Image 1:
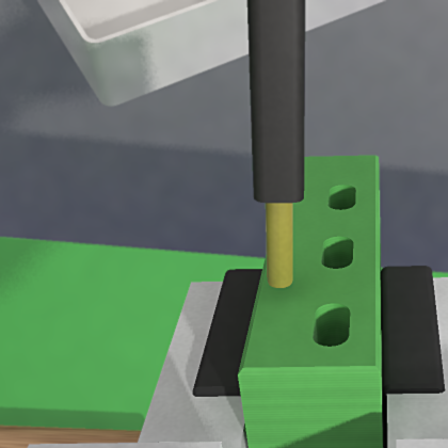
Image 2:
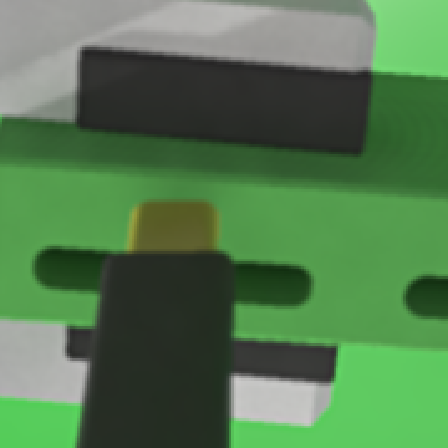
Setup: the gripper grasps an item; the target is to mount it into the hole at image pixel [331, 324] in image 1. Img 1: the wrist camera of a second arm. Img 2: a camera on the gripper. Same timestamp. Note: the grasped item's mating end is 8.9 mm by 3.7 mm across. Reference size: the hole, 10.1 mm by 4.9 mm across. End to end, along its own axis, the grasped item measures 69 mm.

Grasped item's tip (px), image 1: (279, 272)
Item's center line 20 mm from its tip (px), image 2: (167, 310)
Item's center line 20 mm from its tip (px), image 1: (278, 143)
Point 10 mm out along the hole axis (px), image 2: (73, 309)
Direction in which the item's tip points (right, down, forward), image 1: [-0.05, 0.84, 0.55]
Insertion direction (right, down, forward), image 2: [0.01, -0.52, 0.86]
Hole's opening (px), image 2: (80, 270)
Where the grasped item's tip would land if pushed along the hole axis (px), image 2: (176, 206)

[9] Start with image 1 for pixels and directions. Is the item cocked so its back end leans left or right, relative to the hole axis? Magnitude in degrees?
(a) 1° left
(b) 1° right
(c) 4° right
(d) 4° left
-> c

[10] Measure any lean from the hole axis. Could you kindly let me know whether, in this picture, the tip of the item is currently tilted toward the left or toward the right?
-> The tip is tilted toward the left.

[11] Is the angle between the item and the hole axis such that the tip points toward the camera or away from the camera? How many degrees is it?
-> 1° away

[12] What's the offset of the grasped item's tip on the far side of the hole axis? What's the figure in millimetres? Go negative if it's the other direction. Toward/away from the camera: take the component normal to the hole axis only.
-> +10.4
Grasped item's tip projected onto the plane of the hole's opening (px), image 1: (281, 287)
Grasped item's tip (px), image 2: (175, 215)

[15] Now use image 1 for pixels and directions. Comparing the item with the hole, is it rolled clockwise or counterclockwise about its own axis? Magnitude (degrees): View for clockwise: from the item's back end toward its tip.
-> 6° counterclockwise

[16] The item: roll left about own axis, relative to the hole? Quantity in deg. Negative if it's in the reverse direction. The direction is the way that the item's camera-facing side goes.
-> -6
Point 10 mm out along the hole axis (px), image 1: (327, 261)

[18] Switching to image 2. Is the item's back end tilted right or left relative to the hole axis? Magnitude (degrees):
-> 1° left

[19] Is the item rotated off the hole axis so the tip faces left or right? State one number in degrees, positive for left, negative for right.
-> -1
